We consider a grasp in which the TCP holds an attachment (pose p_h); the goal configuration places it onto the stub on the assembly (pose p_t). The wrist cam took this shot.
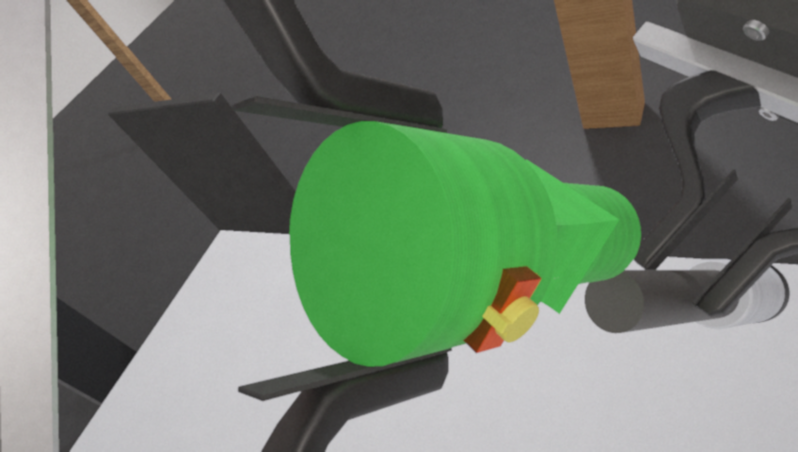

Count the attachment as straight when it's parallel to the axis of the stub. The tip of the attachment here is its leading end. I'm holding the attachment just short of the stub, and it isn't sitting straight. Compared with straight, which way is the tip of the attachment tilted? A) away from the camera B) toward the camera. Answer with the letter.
A
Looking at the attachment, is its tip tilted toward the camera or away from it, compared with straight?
away
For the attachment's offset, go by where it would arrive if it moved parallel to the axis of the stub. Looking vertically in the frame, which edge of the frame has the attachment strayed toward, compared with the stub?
The top edge
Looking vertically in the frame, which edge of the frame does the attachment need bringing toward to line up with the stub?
The bottom edge
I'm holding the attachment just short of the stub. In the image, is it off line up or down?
up
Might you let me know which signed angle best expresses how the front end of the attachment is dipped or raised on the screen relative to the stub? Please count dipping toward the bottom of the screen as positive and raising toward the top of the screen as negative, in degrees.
-4°
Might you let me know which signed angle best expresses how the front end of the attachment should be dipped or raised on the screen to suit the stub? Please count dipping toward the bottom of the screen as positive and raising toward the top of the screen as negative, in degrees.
+4°
